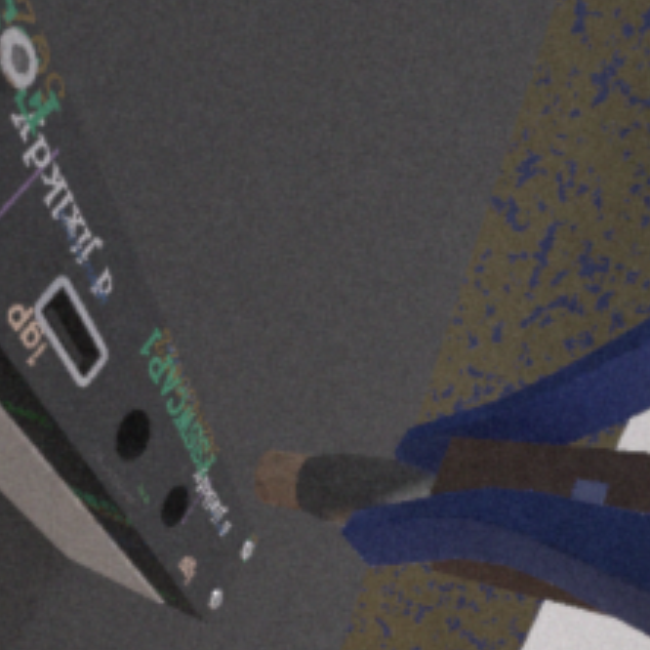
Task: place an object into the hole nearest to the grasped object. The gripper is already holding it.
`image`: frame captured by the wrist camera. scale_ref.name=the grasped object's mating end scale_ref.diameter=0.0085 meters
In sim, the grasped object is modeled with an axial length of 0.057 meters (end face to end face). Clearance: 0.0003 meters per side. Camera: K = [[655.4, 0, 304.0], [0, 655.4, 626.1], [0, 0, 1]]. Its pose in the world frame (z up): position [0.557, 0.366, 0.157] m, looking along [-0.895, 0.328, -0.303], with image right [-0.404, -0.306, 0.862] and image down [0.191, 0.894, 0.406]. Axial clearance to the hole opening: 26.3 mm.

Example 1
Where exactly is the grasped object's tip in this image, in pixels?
(267, 476)

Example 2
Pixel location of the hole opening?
(133, 435)

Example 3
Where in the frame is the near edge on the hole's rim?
(117, 429)

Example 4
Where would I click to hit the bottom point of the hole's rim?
(125, 461)

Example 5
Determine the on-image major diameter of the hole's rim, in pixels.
54

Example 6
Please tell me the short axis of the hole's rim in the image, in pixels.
33

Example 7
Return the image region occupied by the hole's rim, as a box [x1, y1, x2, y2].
[115, 409, 151, 461]

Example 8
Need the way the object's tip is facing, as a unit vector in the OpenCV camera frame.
[-0.88, -0.24, 0.42]

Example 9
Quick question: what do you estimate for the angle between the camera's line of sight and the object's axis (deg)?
59.4

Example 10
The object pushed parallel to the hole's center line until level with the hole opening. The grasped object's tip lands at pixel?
(138, 425)

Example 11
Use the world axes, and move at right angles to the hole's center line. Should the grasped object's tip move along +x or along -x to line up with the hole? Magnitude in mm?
0.8 mm +x

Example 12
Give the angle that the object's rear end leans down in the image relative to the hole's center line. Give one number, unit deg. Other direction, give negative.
-10.1

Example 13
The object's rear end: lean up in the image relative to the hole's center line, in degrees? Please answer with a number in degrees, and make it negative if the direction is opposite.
10.1

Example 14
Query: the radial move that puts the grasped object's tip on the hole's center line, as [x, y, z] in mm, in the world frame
[0.8, 1.9, 0.0]

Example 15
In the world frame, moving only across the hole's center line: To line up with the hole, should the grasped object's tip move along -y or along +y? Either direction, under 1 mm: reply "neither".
+y

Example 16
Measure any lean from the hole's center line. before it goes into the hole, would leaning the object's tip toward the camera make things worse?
no

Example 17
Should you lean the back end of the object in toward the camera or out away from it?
away

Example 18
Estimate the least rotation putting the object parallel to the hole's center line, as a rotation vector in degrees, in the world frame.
[-11, -4, 0]

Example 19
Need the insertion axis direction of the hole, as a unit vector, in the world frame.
[0.00, 0.00, -1.00]
